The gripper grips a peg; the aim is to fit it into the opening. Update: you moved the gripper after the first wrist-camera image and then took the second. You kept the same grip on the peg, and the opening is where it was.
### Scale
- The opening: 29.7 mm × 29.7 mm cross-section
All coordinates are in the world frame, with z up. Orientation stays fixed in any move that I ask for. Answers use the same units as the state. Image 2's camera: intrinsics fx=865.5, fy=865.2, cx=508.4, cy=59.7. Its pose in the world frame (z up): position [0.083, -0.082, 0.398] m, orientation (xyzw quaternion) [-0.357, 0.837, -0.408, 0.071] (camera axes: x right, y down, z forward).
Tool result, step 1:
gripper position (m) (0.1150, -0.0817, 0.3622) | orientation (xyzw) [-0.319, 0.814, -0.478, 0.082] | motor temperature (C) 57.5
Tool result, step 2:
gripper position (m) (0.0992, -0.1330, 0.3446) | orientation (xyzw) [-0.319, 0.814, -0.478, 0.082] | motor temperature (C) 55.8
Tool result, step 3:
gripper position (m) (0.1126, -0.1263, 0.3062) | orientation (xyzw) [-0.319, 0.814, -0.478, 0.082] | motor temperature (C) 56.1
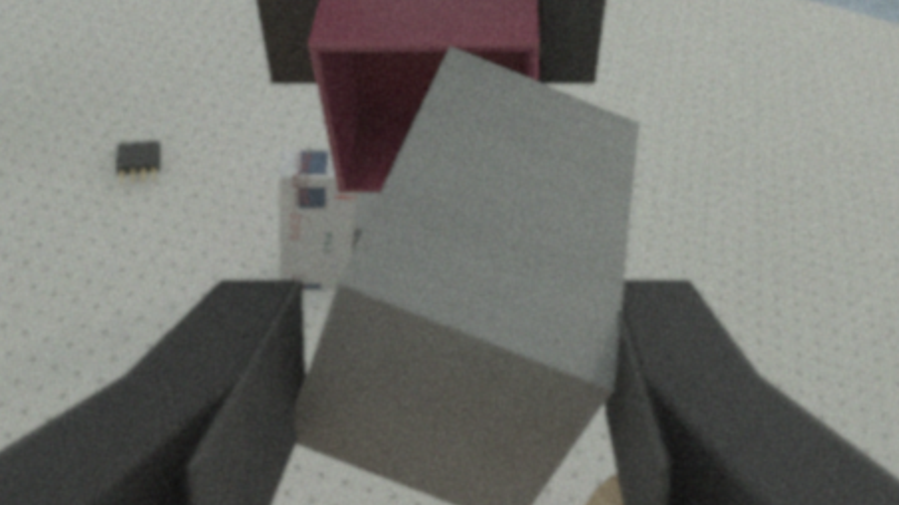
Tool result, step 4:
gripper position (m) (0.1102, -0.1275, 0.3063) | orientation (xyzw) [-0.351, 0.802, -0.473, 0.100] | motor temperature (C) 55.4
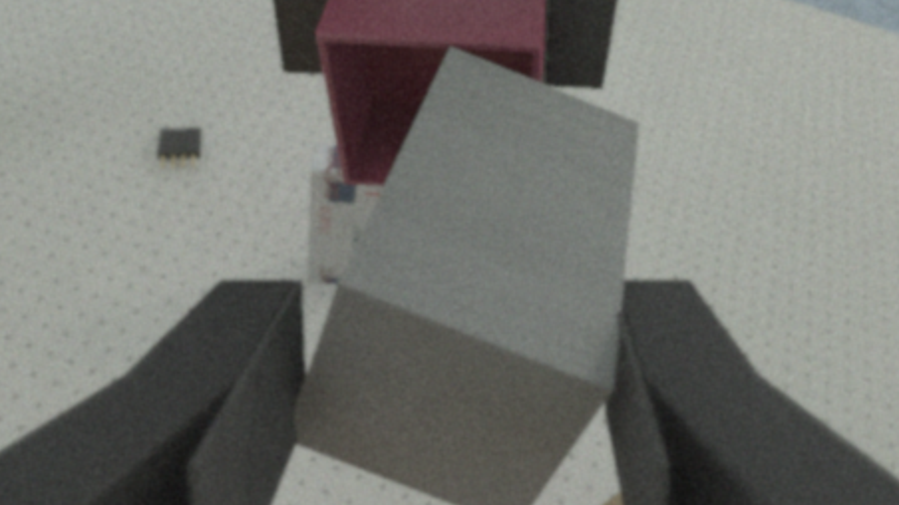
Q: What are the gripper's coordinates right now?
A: (0.1102, -0.1275, 0.3063)
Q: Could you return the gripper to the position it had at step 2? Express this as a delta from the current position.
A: (-0.0110, -0.0055, 0.0383)
